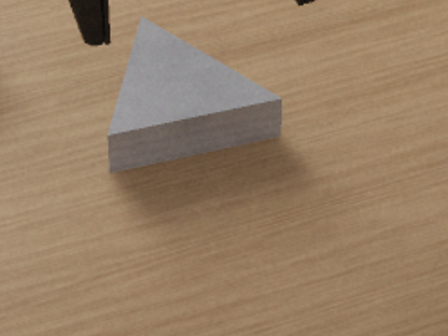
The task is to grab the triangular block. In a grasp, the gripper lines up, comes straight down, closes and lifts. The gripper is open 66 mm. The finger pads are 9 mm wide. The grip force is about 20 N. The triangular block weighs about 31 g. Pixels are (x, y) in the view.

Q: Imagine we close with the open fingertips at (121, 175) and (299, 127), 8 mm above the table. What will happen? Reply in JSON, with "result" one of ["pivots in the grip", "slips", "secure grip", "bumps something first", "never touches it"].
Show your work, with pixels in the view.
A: Way in: clear.
Between the pads: nothing. They close 3 mm to the side of it.
Answer: {"result": "never touches it"}
